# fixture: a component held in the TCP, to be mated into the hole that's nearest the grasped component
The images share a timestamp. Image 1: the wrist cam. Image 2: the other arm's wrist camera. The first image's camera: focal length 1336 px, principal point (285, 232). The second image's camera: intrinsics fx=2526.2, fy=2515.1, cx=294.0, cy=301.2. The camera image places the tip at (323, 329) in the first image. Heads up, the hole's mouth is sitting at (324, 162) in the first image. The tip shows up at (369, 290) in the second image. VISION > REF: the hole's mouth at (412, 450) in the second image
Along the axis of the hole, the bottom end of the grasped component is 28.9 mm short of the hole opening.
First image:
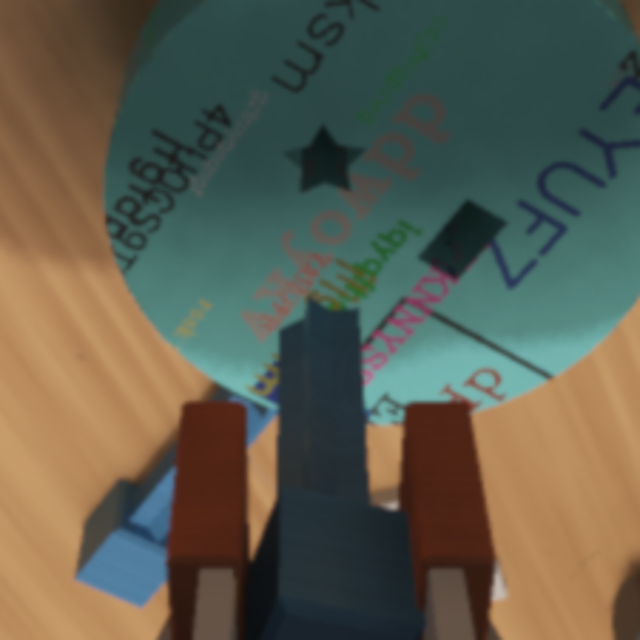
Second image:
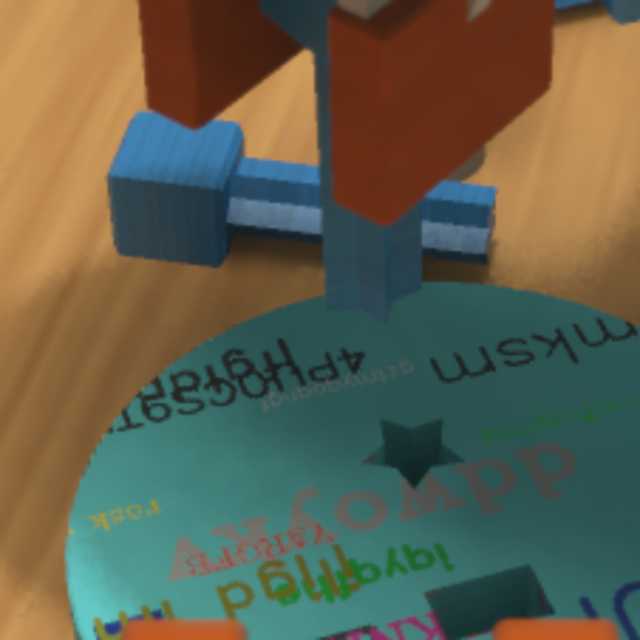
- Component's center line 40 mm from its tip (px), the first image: (329, 583)
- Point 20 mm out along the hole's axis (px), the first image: (328, 243)
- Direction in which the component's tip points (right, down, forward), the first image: [0.01, -0.56, 0.83]
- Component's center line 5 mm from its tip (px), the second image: (368, 254)
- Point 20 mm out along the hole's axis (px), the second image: (413, 320)
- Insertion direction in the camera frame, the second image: [0.03, 0.73, 0.68]
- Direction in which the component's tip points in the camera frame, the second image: [0.04, 0.73, 0.68]
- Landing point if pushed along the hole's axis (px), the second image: (371, 481)
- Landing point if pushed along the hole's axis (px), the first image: (318, 203)
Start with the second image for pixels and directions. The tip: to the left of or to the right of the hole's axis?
Left
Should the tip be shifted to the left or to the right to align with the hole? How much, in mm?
Right, 4.6 mm
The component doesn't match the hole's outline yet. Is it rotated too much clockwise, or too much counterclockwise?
It's rotated too much counterclockwise.
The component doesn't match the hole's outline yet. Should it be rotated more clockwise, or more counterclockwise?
It should be rotated more clockwise.
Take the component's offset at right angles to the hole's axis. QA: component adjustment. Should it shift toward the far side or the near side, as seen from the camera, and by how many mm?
Far side, 4.9 mm
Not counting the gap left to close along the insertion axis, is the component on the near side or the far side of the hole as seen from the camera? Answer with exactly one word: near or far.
near
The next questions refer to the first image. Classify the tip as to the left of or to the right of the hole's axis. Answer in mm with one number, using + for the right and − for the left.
-1.0
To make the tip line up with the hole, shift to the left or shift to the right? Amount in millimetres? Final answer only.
Right, 1.0 mm
